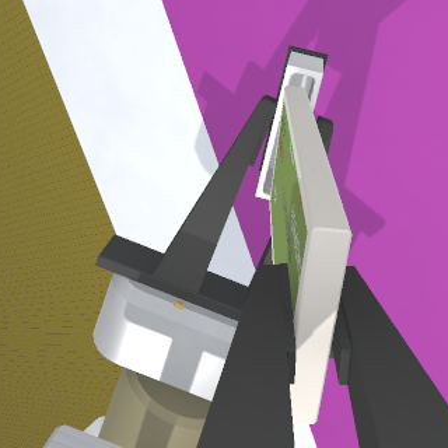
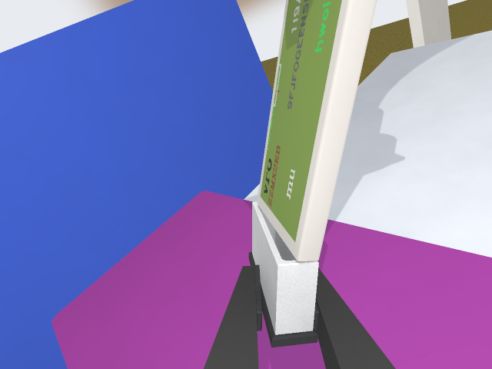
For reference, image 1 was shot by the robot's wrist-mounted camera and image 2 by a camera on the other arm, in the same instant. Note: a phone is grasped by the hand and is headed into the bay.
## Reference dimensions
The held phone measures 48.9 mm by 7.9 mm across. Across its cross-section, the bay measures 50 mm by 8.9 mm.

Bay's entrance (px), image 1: (287, 137)
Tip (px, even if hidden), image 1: (286, 147)
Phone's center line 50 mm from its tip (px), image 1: (296, 210)
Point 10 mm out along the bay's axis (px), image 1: (286, 146)
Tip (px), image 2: (282, 227)
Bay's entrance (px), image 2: (279, 225)
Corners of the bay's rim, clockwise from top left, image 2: (257, 203), (276, 202), (309, 258), (283, 260)
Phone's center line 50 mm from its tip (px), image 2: (305, 95)
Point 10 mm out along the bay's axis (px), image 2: (279, 202)
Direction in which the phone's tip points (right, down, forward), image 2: [-0.12, 0.94, 0.32]
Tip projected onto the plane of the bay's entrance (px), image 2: (282, 229)
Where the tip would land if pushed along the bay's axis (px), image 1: (287, 146)
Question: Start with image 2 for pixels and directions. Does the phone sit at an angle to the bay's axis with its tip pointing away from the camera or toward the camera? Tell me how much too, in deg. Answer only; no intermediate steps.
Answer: Toward, 2 degrees
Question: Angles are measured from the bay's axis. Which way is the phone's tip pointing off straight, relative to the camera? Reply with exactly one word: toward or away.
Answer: toward
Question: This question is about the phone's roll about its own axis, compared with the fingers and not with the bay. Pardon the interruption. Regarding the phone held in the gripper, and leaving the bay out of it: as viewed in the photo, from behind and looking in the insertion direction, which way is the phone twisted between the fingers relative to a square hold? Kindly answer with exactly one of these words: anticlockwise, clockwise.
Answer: clockwise
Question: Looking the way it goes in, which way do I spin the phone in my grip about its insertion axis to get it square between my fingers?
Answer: Counterclockwise
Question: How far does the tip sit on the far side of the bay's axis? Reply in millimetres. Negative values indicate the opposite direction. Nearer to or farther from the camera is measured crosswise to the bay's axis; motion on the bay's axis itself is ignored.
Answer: -3
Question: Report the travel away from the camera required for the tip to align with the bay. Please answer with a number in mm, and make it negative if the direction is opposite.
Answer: +3
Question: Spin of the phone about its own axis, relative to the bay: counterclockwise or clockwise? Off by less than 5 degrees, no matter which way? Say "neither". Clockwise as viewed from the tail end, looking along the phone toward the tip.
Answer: Counterclockwise
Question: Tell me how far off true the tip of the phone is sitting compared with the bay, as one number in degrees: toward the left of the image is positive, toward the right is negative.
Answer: 7°
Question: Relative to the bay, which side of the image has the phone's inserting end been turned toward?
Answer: Left
